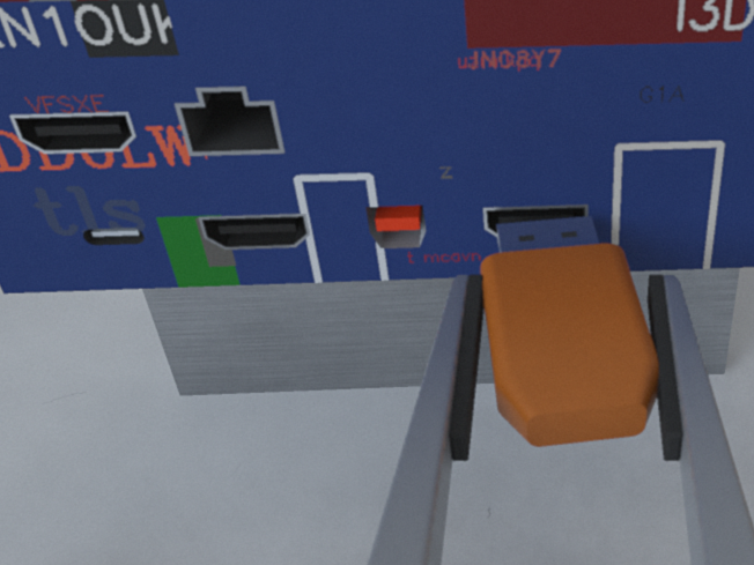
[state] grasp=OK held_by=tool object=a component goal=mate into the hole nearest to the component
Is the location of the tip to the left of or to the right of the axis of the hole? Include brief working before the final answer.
Tip at (544, 231), hole at (536, 222)
Gap along the axis ≈ 2.1 mm
Pushed straight in, it lands at (543, 223)
Its miss has a component of 7.4 px to the right
Scale that way ≈ 6.67 px/mm
Offset = 7.4 / 6.67 = 1.1 mm
Answer: right
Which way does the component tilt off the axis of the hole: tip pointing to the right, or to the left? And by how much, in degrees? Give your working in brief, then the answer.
Tip at (544, 231)
30 mm back along its center line: (575, 372)
If it were straight, that would be at (553, 372)
The difference has a component of 21.4 px to the right
At about 8.02 px/mm, that's 21.4 / 8.02 = 2.7 mm
Its tail end leans asin(2.7 / 30) = 5° that way, so its tip points to the left
Answer: left, 5°
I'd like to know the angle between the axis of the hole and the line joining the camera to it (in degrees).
35°
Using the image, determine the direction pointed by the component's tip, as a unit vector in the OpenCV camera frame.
[-0.15, -0.63, 0.76]
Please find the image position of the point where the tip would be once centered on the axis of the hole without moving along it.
(536, 231)
